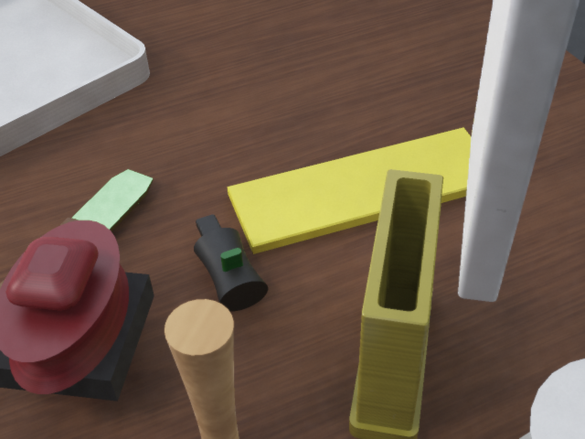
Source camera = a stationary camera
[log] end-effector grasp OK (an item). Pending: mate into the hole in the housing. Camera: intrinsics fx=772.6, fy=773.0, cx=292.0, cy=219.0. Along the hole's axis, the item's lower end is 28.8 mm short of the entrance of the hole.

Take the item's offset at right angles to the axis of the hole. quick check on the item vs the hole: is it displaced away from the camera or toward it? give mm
toward the camera, 14 mm

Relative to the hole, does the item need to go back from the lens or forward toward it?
Back from the lens, 14 mm.

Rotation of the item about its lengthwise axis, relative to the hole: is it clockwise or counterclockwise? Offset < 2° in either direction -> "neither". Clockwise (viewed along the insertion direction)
neither

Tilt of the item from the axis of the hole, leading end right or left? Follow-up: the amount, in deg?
1° right

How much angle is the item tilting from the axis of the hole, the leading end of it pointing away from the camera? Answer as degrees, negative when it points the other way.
11

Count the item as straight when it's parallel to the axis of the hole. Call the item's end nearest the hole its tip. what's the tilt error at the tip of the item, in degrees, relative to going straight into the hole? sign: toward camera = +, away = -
-11°
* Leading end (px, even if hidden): (483, 211)
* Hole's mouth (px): (406, 239)
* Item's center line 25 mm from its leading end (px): (496, 146)
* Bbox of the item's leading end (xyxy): [460, 133, 503, 301]
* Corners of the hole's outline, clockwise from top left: (397, 176), (431, 180), (416, 312), (376, 306)
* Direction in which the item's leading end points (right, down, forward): [0.09, 0.56, 0.82]
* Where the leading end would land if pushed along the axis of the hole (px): (467, 285)
